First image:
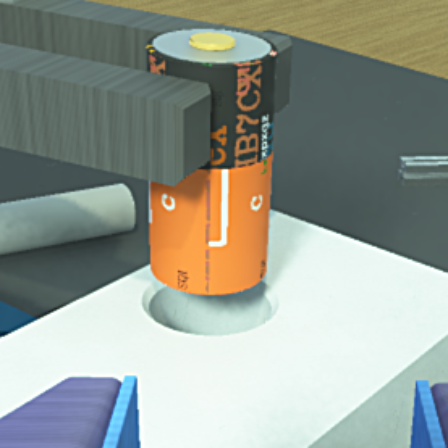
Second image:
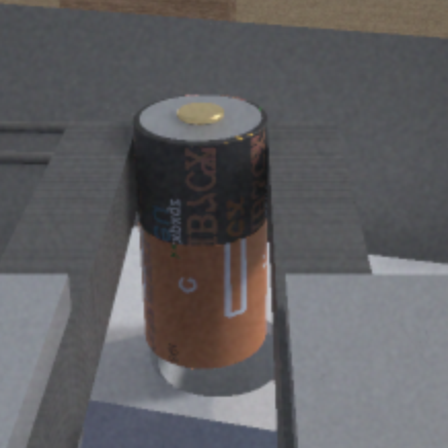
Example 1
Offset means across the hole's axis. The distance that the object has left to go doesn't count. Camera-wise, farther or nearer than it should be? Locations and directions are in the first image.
Farther
